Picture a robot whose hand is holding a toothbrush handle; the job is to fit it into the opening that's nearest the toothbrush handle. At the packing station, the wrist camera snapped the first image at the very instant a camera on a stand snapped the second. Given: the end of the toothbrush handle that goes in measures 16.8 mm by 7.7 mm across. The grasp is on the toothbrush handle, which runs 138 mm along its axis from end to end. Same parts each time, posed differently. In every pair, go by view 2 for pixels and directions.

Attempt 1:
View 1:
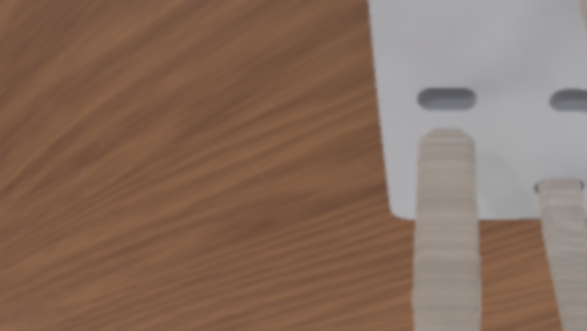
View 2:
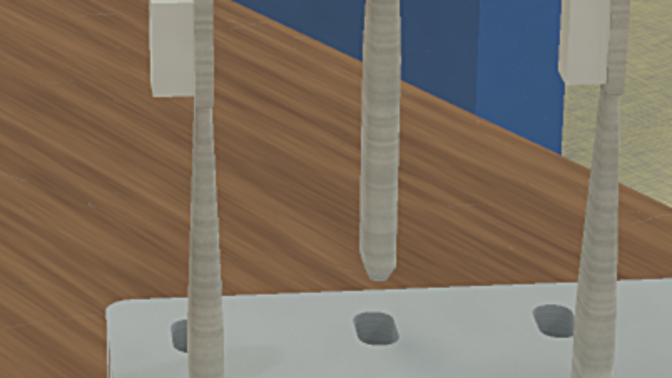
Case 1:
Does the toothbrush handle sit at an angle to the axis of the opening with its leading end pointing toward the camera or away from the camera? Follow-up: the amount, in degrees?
0°
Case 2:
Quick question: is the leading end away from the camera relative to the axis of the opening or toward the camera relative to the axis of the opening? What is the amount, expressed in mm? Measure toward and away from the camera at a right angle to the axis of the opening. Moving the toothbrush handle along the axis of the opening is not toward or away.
0.0 mm
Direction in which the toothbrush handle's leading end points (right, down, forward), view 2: [-0.02, 0.88, 0.48]
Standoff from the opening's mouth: 15.1 mm

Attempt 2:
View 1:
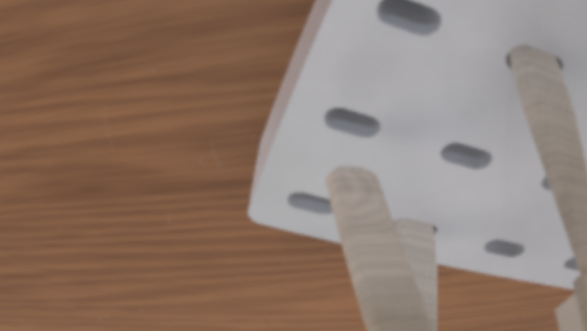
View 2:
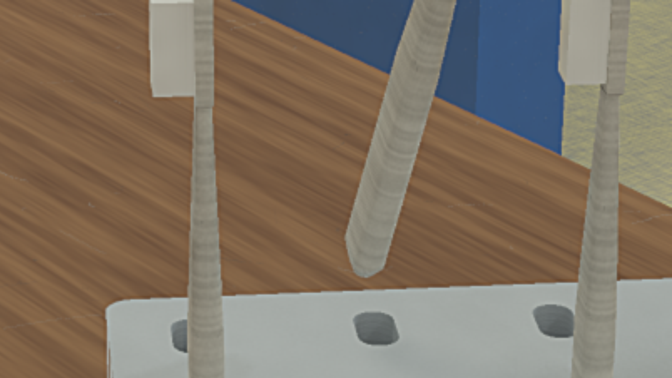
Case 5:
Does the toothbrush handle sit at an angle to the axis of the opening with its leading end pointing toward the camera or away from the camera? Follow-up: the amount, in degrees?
Away, 8°
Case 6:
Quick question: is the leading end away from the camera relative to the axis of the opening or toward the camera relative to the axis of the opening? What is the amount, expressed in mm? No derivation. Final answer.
Toward, 1.8 mm
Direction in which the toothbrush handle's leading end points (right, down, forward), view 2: [-0.24, 0.77, 0.59]
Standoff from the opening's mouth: 17.8 mm
